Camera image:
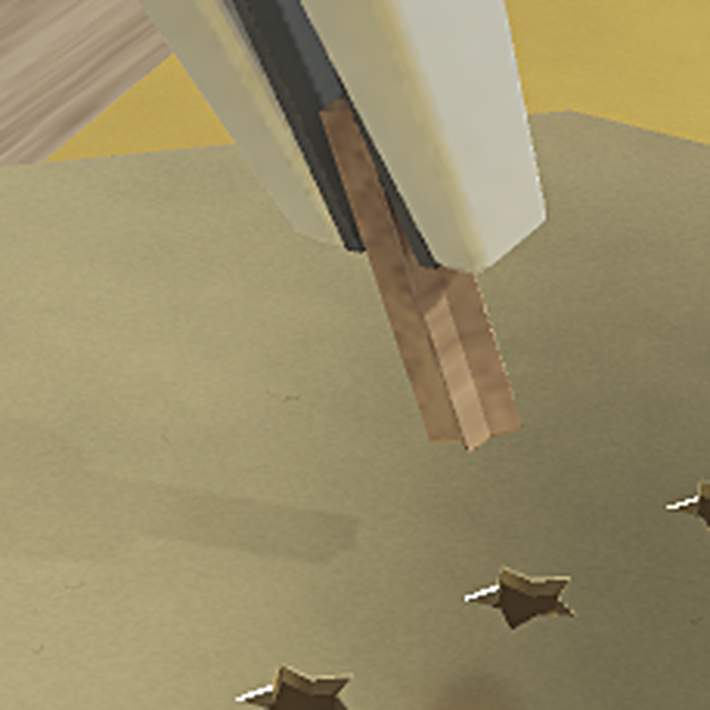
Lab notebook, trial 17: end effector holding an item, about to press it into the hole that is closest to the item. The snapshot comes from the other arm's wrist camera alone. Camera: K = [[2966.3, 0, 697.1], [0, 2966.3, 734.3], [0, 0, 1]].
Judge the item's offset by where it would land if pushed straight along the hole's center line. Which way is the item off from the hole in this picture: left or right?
left
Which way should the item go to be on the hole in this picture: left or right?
right
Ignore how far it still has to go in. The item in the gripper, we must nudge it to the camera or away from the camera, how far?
To the camera, 5.9 mm.
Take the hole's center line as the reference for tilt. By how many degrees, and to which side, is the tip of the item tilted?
17.5° to the right
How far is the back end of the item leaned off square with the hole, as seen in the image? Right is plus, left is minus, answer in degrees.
-17.5°
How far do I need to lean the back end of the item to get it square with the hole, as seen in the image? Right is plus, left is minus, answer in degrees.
17.5°
